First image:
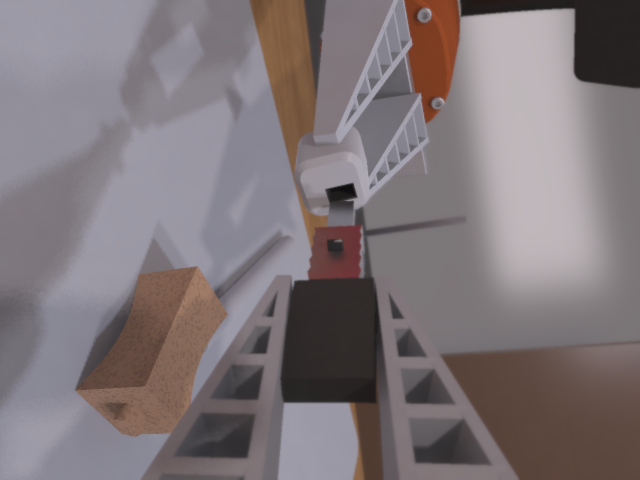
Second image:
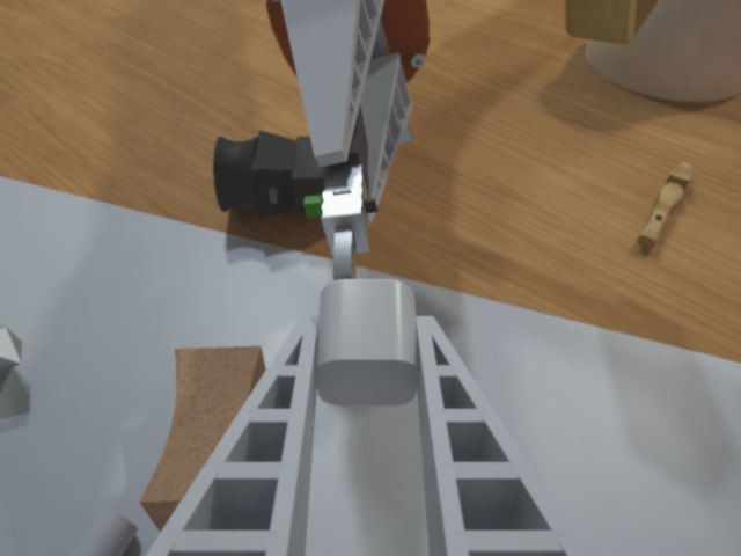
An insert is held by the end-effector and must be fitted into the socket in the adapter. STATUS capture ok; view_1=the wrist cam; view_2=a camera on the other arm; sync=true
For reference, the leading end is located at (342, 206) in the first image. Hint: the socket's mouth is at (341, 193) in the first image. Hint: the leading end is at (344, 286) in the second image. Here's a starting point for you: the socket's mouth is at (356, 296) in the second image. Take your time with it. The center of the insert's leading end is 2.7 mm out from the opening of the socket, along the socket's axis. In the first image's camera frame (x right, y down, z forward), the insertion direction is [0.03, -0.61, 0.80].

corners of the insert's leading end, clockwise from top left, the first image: (329, 201), (353, 200), (355, 211), (331, 212)
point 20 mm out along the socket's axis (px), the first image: (341, 238)
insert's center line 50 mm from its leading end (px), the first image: (330, 355)
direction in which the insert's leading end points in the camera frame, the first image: [0.09, -0.62, 0.78]
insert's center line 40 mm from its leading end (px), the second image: (348, 162)
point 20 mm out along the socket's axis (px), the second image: (357, 222)
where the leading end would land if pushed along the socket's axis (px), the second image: (344, 297)
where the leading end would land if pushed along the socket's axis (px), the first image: (342, 201)

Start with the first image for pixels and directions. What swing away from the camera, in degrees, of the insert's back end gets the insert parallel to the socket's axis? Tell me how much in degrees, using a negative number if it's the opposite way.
-1

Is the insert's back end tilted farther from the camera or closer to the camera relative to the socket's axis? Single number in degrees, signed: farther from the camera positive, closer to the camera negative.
1

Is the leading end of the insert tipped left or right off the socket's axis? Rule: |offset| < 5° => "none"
none

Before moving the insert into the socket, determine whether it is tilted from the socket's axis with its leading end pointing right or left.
right

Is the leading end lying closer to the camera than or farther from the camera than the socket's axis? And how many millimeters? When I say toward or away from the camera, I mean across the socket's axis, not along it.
farther, 2.5 mm

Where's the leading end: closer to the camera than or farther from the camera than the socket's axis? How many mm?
farther, 2.5 mm

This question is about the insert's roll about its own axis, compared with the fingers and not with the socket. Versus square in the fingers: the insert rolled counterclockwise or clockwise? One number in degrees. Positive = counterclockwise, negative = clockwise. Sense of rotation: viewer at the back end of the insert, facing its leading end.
7

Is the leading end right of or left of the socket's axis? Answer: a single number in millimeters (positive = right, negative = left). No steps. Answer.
0.3
